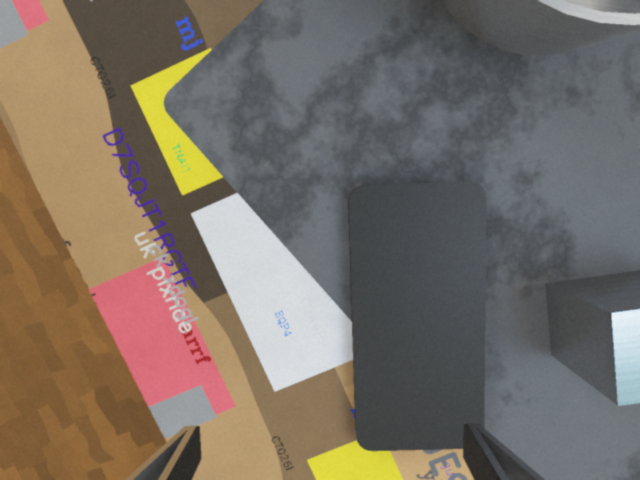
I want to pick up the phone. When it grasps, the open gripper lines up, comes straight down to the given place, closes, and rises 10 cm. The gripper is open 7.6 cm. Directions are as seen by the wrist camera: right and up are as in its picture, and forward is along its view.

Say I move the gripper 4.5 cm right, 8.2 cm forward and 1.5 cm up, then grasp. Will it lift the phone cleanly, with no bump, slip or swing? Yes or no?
No

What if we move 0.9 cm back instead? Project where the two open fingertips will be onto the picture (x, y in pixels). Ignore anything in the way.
(191, 458) and (474, 456)

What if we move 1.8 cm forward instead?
(216, 416) and (444, 414)
